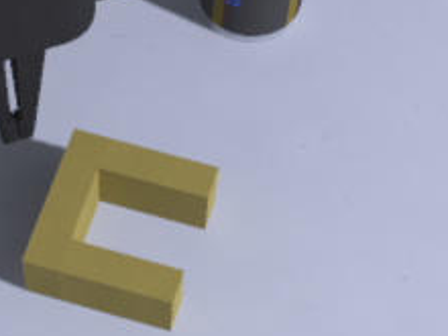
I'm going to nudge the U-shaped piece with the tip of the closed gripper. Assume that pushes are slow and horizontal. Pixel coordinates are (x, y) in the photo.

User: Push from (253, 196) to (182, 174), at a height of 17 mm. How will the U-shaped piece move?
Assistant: It slides, and turns counterclockwise by about 20° (seen from above).
